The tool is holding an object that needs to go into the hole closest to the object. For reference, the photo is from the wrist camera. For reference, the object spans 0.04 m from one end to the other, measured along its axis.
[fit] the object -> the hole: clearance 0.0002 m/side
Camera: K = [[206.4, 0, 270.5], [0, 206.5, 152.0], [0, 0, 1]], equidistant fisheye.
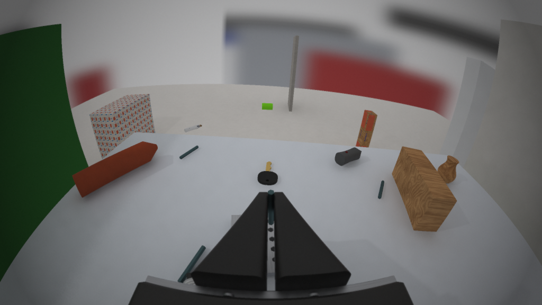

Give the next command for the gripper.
Tilt the object's upper end 3° right and 10° away from the camera, pivoting on its leading end. Shift the object 2 mm right and 2 mm towards the camera. Then slide it straight in.
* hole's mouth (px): (272, 238)
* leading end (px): (271, 223)
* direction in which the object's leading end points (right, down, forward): [0.00, 0.78, 0.63]
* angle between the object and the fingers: 74°
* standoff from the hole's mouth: 18 mm
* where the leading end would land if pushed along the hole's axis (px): (269, 236)
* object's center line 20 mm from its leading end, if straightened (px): (272, 205)
